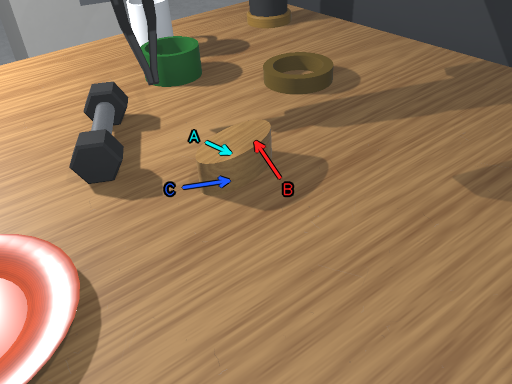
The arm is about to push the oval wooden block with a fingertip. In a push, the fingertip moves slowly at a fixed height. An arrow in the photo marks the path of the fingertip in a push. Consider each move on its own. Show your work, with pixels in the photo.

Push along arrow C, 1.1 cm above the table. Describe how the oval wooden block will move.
Center of mass: [236, 155]
Path: [183, 187] to [228, 180]
Looking along the push, its line passes 3.2 cm right of the center of mass.
Pushing on the right turns it counterclockwise.
Answer: It slides, and turns counterclockwise by about 20° (seen from above).

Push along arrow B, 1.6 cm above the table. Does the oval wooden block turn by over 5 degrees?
Center of mass: [236, 155]
Path: [279, 177] to [255, 142]
Looking along the push, its line passes 3.1 cm right of the center of mass.
Pushing on the right turns it counterclockwise.
Answer: Yes.
